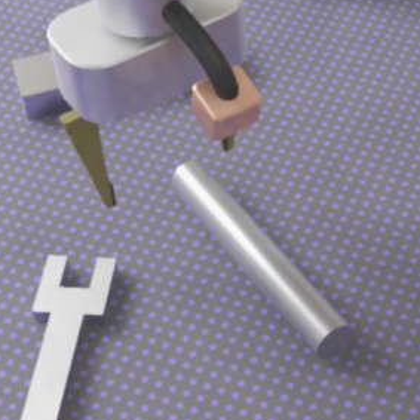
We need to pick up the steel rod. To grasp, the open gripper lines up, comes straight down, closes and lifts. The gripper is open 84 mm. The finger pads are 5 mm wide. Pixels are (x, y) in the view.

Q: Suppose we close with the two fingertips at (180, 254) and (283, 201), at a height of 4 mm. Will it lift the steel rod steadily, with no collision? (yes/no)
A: no
